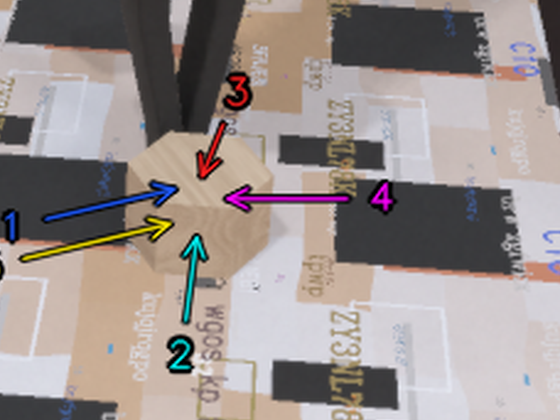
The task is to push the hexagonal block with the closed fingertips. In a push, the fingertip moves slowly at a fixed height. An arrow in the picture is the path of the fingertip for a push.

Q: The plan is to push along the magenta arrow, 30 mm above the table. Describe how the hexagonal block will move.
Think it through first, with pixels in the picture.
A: The push goes from (347, 198) to (228, 198).
In the picture, it goes mostly left.
The center of mass is at (198, 204). Projected to the push's height, it's at (200, 178).
The push's line passes below the center of mass.
Pushing left, below the center of mass, turns it clockwise.
Answer: It slides, and turns clockwise by about 20° (seen from above).
